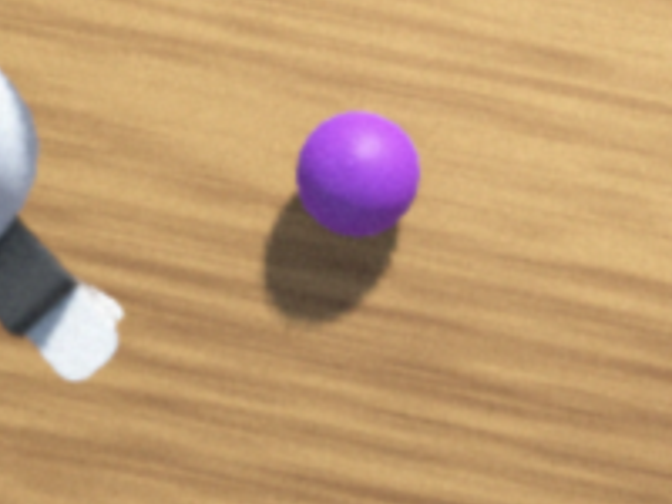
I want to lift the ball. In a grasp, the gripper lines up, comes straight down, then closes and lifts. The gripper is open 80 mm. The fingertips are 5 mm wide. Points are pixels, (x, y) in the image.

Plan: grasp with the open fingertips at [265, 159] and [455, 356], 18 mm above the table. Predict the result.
A finger catches its edge, and pushes it aside.
